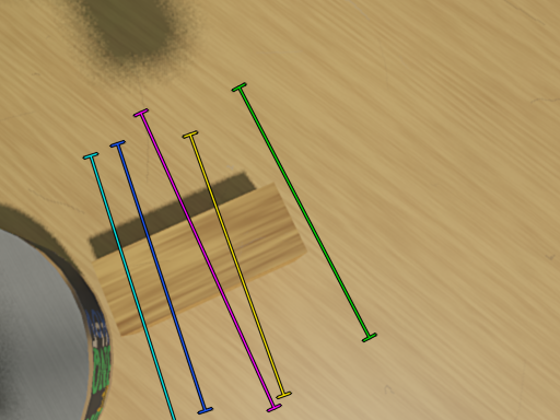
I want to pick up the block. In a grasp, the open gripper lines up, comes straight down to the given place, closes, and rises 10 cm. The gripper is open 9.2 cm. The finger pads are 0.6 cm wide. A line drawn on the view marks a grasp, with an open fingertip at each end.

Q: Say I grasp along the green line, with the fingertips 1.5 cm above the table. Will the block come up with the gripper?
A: No
